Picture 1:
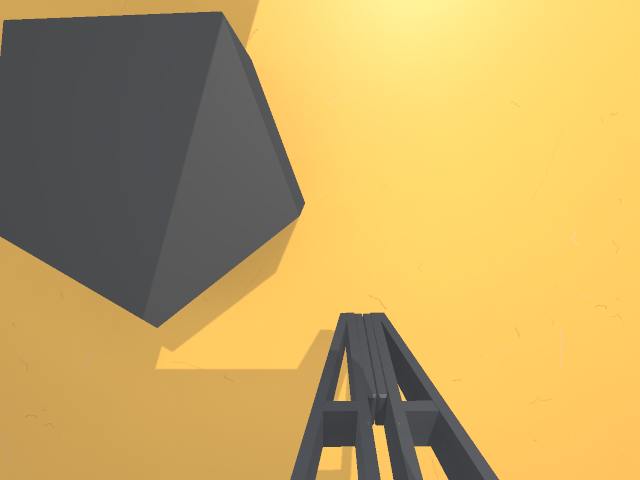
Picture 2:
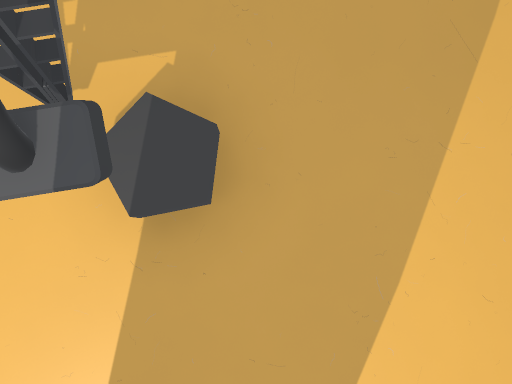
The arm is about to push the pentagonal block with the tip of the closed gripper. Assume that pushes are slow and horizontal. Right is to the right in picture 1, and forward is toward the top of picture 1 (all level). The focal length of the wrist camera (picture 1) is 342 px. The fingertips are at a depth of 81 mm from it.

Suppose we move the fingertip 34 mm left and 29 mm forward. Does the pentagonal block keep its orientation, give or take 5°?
Yes

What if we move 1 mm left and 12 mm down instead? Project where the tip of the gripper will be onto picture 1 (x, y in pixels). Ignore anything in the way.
(353, 306)

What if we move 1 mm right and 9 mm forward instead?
(365, 289)
